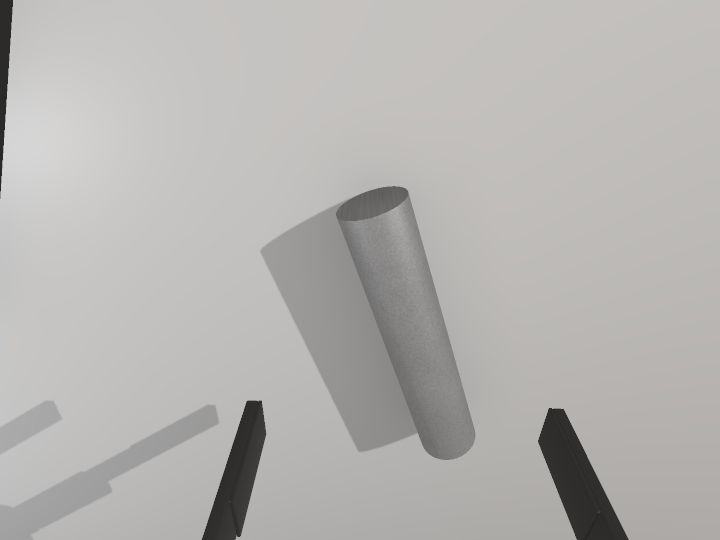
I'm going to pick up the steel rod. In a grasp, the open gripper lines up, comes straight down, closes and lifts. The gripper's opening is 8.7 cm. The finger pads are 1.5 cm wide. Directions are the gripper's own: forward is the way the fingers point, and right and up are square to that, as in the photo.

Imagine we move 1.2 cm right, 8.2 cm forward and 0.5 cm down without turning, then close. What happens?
It swings in the fingers, since they grip too far from its center of mass.
